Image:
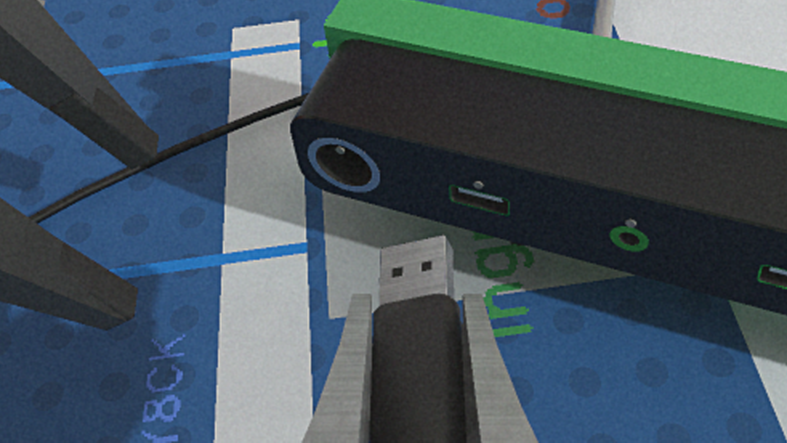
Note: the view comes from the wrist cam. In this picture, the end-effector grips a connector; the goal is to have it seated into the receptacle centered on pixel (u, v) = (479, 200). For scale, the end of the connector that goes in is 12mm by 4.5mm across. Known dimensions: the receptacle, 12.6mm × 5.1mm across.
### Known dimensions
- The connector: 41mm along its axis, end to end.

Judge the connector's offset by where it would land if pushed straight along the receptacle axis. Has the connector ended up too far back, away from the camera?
No

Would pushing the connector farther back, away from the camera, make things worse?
No

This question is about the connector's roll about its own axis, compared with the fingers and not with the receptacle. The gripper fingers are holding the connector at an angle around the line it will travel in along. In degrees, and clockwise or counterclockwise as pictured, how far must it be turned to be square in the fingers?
20 degrees, clockwise

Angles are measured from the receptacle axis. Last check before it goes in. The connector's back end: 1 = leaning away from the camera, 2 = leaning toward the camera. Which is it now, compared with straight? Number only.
2

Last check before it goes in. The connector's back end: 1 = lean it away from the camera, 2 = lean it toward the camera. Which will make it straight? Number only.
1

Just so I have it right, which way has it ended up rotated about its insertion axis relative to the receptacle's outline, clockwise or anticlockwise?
Anticlockwise

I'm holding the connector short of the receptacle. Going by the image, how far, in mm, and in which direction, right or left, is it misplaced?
7.5 mm, left

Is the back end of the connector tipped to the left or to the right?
right
